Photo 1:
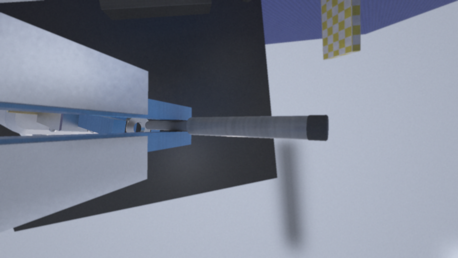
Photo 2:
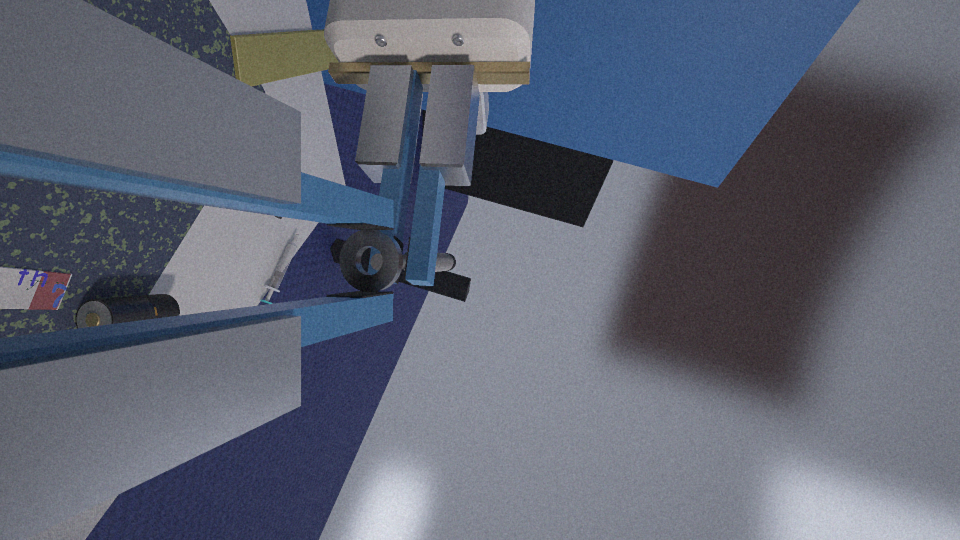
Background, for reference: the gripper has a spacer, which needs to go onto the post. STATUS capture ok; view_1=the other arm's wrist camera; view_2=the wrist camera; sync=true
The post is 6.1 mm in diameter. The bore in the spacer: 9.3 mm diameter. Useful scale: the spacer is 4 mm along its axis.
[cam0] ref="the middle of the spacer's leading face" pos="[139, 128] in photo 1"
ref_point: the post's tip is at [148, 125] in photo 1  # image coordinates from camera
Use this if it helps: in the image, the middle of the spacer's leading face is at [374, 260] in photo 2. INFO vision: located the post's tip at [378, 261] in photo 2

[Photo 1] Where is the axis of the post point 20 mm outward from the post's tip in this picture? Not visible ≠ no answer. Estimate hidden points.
[131, 125]
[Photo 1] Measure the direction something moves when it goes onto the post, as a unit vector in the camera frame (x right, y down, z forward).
[0.86, 0.02, -0.50]
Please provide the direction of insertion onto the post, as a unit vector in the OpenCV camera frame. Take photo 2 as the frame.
[0.13, -0.02, 0.99]
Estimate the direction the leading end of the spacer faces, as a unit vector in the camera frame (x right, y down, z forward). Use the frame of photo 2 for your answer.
[0.17, -0.02, 0.99]
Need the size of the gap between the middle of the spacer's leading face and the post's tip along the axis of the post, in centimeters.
1.0 cm
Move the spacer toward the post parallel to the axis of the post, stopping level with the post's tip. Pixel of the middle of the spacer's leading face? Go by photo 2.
[385, 260]
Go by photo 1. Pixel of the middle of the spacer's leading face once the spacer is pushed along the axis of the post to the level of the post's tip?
[148, 128]
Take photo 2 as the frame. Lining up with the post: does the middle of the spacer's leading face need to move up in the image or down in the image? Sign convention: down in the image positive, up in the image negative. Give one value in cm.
0.0
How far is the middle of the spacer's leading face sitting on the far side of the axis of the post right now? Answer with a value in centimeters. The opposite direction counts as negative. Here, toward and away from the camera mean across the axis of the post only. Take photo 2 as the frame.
-0.2
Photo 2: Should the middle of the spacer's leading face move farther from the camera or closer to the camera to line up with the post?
farther
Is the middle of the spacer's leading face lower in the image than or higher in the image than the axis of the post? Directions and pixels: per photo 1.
lower
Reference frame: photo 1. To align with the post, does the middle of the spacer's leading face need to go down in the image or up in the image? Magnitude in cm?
up, 0.2 cm
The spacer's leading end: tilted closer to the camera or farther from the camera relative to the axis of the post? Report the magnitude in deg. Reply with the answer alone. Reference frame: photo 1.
closer, 0.1°
